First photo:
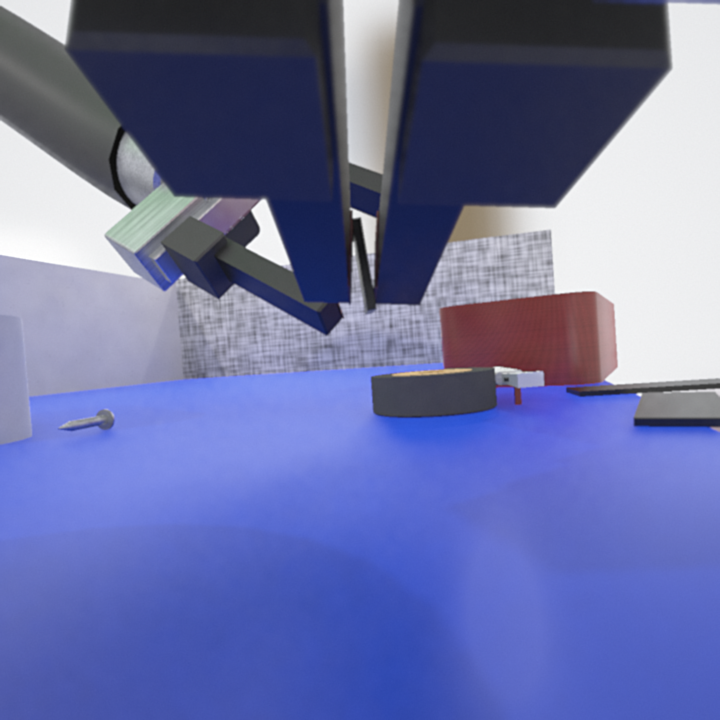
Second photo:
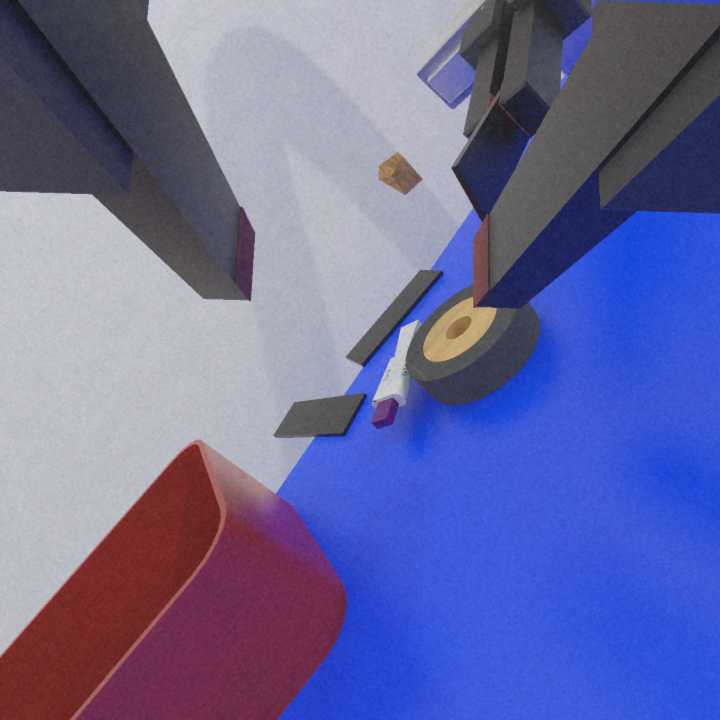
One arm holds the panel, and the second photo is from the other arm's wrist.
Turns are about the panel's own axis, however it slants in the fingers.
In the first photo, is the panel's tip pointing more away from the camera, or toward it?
Away
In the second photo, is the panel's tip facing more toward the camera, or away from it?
Toward
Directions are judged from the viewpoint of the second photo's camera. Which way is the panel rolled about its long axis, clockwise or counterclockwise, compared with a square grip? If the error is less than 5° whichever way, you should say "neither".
Clockwise
